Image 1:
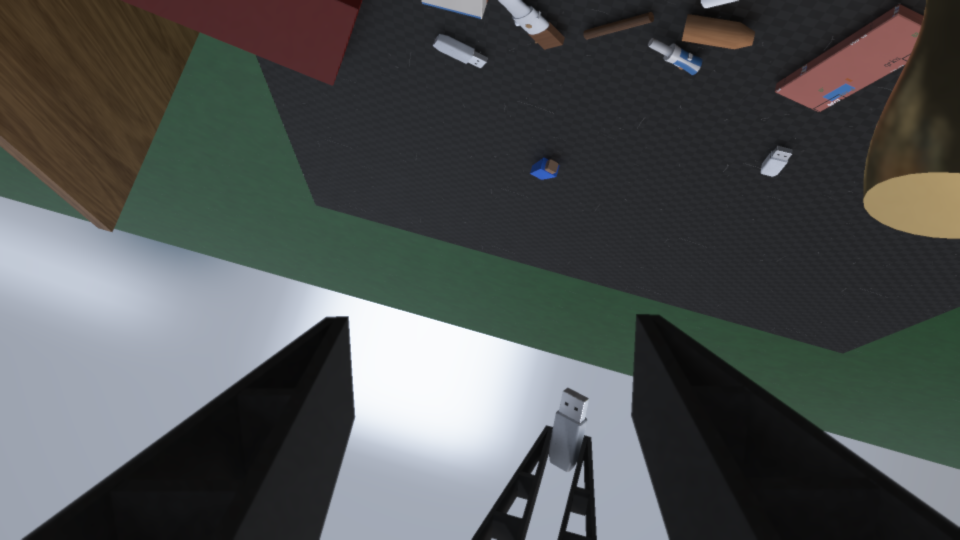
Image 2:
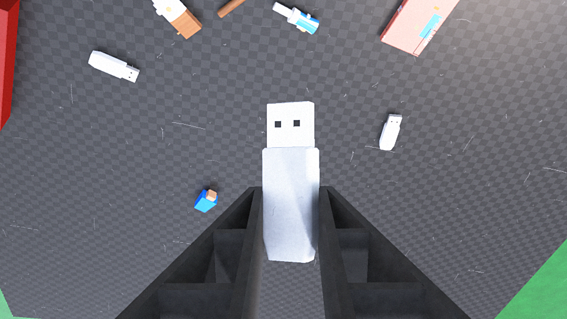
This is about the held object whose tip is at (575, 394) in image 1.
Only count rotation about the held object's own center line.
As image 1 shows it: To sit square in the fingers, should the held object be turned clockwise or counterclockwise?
Counterclockwise
